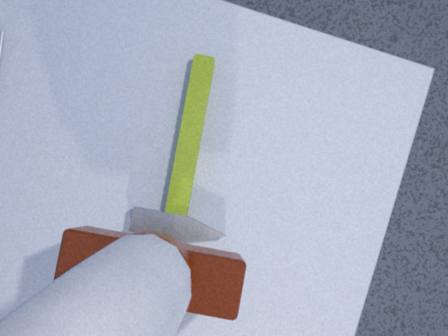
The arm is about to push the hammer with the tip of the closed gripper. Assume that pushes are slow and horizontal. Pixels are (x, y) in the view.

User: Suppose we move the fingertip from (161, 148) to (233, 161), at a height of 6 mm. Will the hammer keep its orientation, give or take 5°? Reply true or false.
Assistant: false
